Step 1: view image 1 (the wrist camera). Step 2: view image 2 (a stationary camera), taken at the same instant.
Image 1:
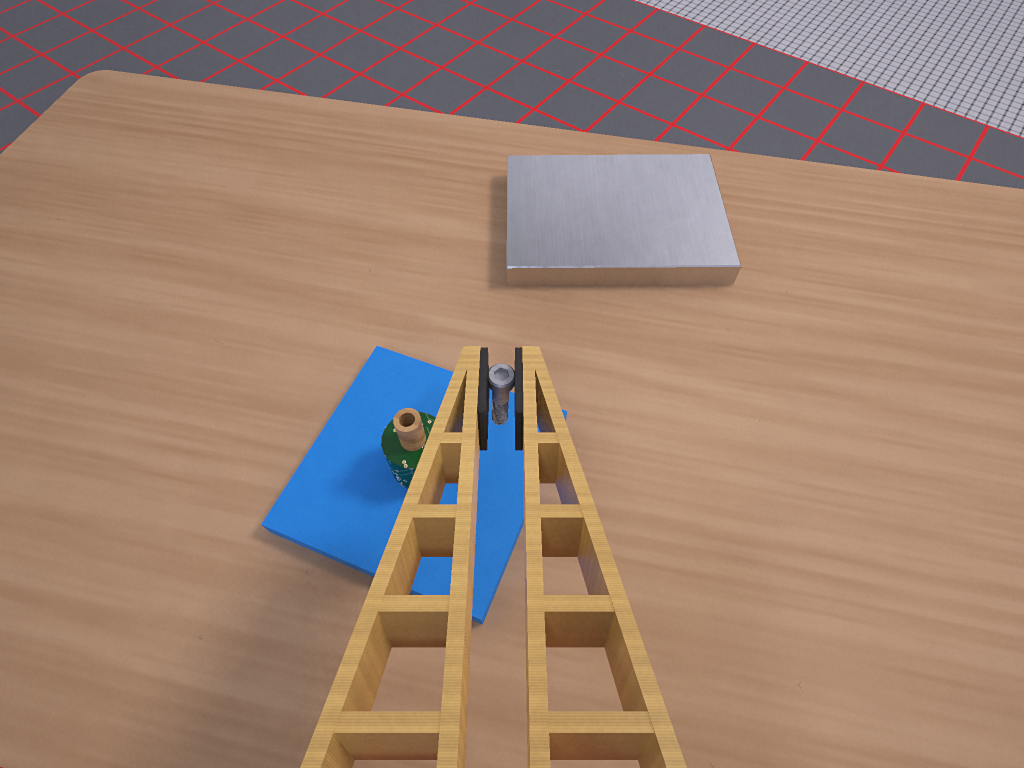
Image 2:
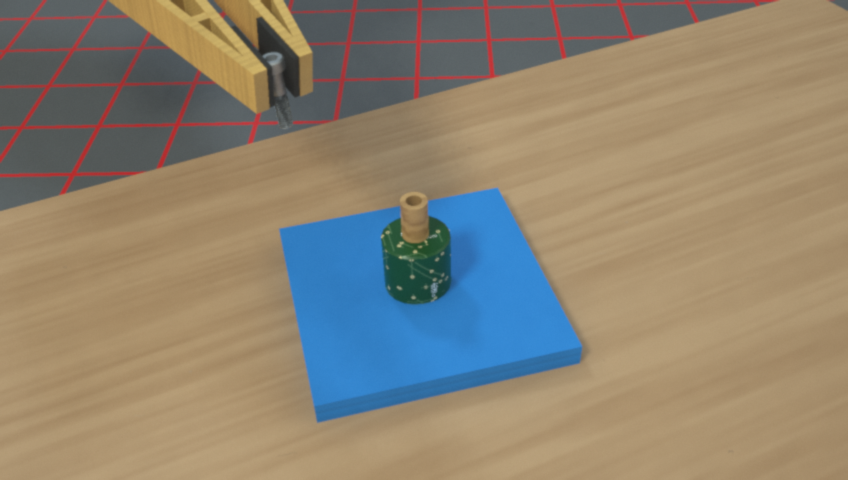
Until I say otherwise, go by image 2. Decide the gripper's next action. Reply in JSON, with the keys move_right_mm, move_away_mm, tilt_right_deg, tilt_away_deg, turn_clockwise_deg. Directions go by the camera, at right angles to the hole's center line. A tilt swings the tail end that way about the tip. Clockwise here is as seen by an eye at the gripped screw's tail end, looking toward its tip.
{"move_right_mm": 33.2, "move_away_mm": -0.1, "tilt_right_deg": 3, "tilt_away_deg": 0, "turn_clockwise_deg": 0}
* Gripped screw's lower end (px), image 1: [499, 418]
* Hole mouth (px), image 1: [406, 419]
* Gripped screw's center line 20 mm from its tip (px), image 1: [501, 375]
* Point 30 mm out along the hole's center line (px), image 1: [389, 364]
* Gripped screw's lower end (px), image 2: [286, 124]
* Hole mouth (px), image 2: [413, 200]
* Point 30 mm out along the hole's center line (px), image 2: [409, 114]
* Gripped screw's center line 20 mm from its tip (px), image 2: [271, 59]
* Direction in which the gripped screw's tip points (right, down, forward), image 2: [0.08, 0.74, 0.67]
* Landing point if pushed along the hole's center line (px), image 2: [300, 212]
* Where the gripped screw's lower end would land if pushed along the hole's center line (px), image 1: [502, 469]
